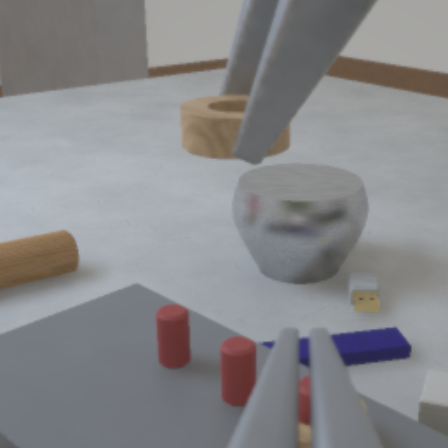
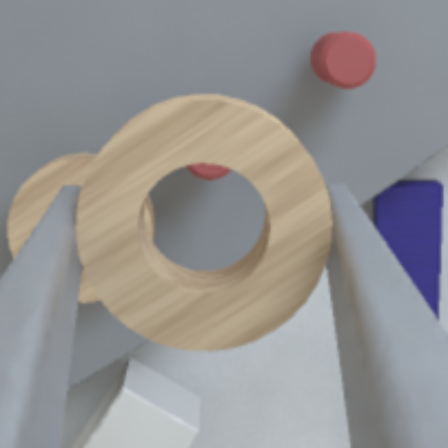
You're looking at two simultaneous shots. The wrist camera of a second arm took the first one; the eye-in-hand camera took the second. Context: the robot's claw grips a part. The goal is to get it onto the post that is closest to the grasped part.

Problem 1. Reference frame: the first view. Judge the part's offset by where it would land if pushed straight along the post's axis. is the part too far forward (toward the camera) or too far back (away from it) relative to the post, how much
too far forward, 1.2 mm
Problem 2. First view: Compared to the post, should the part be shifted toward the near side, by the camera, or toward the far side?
Toward the far side, 1.2 mm.
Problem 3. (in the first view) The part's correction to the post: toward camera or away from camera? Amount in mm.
Away from camera, 1.2 mm.
